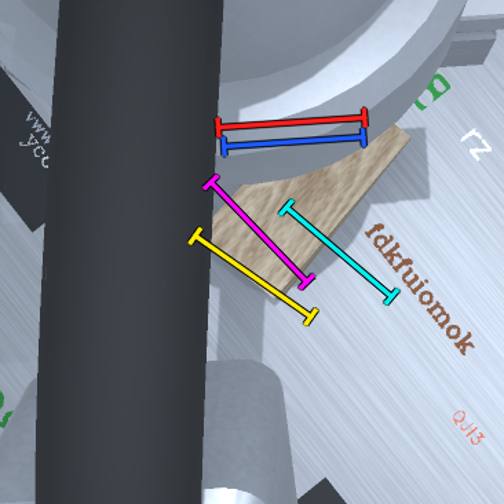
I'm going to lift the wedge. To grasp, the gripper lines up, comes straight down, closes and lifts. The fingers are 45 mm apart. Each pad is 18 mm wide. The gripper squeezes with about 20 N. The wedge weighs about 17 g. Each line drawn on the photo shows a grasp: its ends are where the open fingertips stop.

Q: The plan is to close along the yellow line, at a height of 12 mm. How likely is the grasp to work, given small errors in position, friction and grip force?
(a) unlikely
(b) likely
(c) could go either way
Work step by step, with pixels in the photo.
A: Open fingertips: (195, 235) and (310, 316)
Way in: clear.
The fingers overlap it by 10 mm from their tips.
Width at the pads: 30 mm
Once gripped, the pads press on it head-on.
Weight: about 17 g
Center of mass: (292, 208), 23 mm horizontally from the middle of where it's gripped
The pads can hold that.
Answer: b
